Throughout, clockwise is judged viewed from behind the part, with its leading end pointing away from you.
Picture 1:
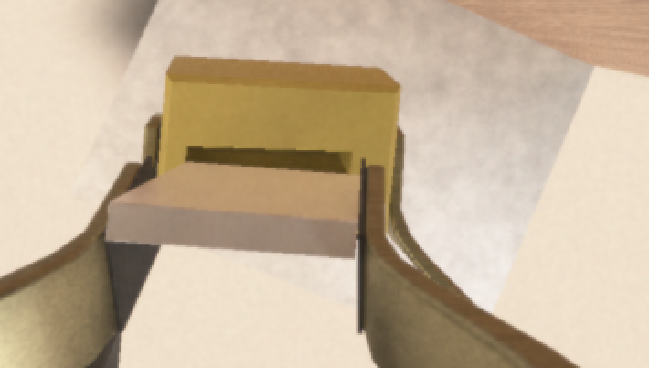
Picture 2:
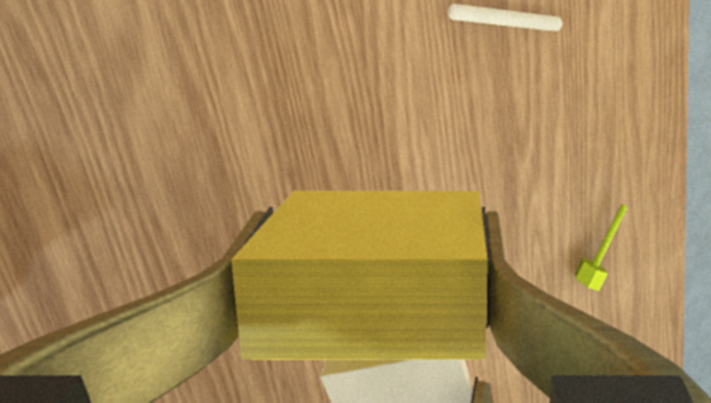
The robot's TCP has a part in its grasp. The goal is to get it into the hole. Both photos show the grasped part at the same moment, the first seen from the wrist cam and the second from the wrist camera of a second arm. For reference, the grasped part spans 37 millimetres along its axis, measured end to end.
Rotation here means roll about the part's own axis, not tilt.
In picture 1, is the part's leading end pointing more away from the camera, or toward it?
away
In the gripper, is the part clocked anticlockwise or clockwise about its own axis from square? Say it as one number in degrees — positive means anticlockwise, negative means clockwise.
-4
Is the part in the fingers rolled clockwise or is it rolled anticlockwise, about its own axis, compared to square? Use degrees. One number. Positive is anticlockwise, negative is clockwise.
-4
